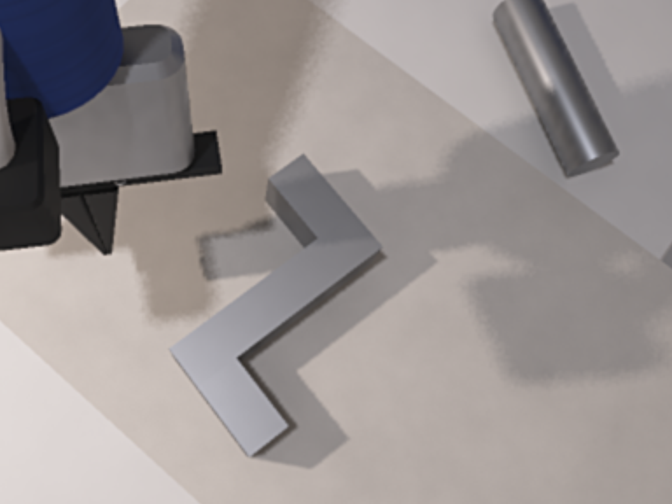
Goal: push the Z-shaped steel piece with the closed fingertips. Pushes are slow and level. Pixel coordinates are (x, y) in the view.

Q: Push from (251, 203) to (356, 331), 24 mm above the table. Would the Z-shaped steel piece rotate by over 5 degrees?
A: Yes.
